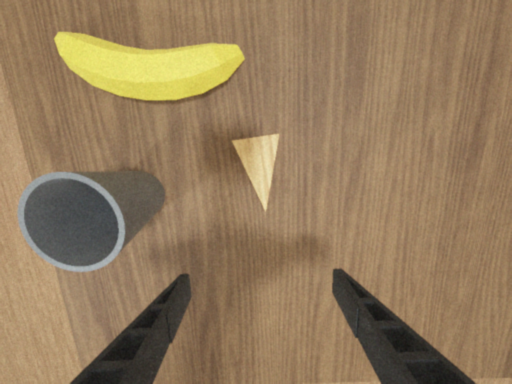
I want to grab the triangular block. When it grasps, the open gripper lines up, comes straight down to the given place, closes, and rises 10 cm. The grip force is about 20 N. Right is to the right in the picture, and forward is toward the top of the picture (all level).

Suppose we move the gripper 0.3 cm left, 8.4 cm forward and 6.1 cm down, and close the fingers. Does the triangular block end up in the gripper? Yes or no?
Yes

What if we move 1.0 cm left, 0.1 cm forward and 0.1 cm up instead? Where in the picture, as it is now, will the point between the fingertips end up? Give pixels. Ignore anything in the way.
(246, 282)

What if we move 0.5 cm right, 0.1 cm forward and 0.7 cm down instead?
(267, 275)
